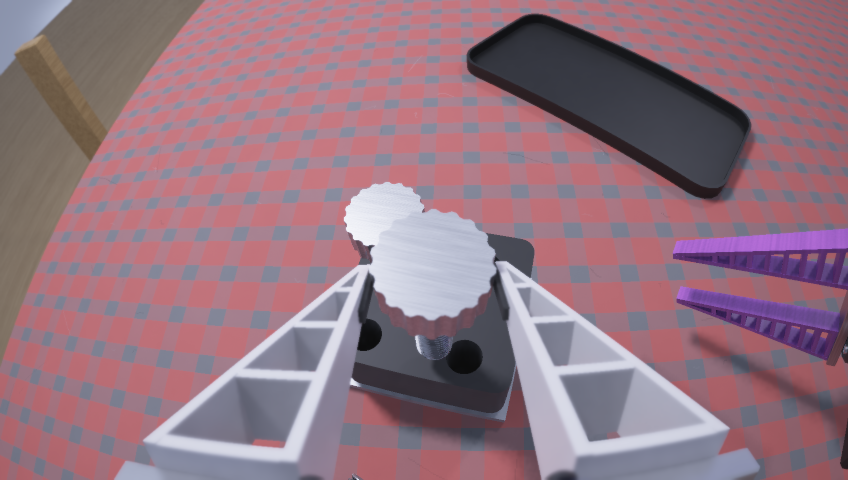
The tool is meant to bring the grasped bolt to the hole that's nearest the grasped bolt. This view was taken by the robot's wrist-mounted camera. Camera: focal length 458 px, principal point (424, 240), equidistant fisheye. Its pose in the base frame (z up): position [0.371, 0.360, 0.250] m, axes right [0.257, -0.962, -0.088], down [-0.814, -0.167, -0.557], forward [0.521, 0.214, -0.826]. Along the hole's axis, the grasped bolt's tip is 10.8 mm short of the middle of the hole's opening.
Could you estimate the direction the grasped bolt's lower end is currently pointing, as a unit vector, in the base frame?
[0.00, 0.06, -1.00]
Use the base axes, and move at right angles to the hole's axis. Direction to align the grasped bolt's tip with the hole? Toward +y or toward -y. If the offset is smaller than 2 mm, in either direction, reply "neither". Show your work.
Move to the right ≈ 12.8 mm, along [0.33, -0.94, 0.00]
Move further from the camera ≈ -3.7 mm, along [0.94, 0.33, 0.00]
y: 12.8 × -0.94 + -3.7 × 0.33 = -13.3 mm
Final answer: -y
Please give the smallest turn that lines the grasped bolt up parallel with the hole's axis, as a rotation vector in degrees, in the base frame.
[-4, 0, 0]
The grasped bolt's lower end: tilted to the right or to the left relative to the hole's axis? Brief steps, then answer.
Lower end at (434, 344)
50 mm back along its center line: (433, 295)
If it were straight, that would be at (424, 292)
The difference has a component of 8.4 px to the right
At about 2.9 px/mm, that's 8.4 / 2.9 = 2.9 mm
Its rear end leans asin(2.9 / 50) = 3° that way, so its lower end points to the left
Final answer: left
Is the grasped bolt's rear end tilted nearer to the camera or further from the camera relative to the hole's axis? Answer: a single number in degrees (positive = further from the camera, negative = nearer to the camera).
-1
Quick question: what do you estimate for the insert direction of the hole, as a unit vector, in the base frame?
[0.00, 0.00, -1.00]
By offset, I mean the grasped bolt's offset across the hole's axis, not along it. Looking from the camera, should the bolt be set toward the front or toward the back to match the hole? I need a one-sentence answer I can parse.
It should be set toward the front.
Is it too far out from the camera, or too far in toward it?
Too far out from the camera, 3.7 mm.
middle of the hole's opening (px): (464, 356)
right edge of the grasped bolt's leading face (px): (450, 342)
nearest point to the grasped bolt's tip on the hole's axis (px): (464, 348)
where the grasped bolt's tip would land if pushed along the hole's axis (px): (436, 352)
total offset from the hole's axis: 13.3 mm
